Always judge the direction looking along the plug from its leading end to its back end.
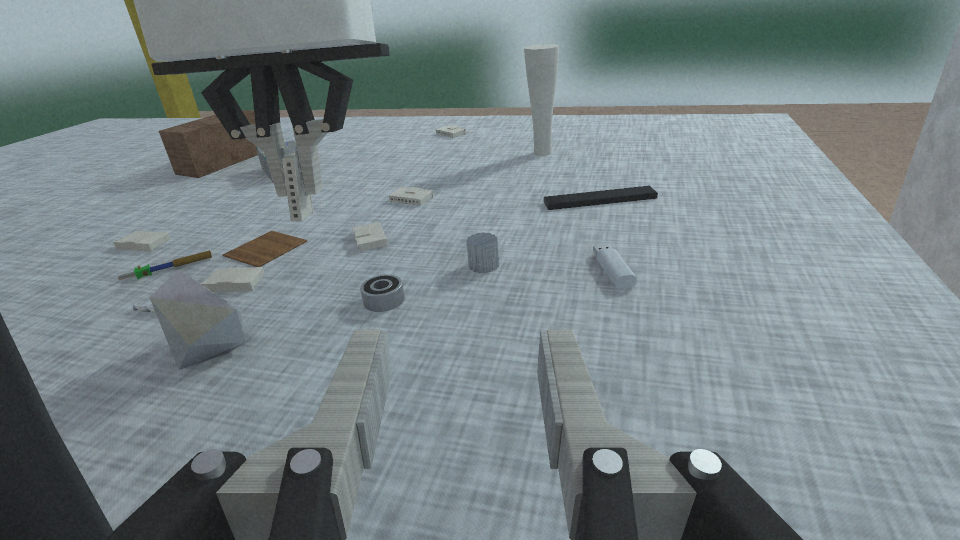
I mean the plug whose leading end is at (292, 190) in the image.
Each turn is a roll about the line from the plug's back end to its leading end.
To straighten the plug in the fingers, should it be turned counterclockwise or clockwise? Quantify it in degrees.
counterclockwise, 4 degrees

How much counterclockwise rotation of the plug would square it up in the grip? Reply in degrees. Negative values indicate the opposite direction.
+4
